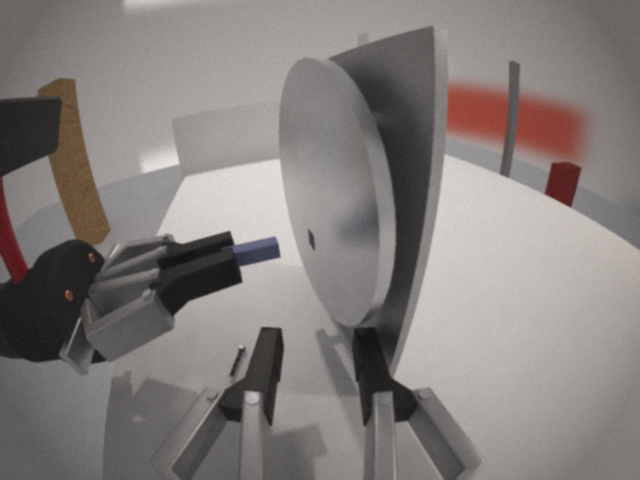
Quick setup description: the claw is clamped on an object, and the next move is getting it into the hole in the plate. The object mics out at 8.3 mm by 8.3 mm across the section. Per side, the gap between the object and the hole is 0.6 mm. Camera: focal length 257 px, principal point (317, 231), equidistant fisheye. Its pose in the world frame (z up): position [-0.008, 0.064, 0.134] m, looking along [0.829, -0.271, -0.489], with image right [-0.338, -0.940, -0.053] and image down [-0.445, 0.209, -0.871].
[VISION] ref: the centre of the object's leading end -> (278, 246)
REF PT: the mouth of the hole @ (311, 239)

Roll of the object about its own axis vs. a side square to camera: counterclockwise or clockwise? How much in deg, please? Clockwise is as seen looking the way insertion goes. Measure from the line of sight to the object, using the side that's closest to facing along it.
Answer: Can't tell exactly from this view: probably between 45.0° clockwise and 17.0° clockwise. I'd look again from closer, or from another side.
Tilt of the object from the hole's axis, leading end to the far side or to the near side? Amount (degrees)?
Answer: near side, 0.2°
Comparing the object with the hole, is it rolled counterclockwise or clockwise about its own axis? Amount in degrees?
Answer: Unclear from this view: probably between 14.0° clockwise and 14.0° counterclockwise. A closer look or another angle would help.
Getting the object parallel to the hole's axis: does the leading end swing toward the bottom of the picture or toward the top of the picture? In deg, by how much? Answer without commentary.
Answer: up, 0.1°
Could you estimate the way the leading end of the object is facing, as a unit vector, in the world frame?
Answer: [0.00, -1.00, 0.00]
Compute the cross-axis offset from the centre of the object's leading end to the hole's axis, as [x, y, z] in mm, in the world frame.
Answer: [-0.3, 0.0, -0.3]
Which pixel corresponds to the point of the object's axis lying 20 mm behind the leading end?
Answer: (238, 255)
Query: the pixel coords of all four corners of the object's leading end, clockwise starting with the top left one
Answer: (275, 235), (278, 243), (281, 258), (277, 249)
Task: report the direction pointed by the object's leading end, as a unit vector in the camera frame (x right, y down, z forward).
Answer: [0.94, -0.21, 0.27]
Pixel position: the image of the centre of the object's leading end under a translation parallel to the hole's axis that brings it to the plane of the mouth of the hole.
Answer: (311, 239)
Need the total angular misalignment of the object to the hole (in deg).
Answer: 0.3°
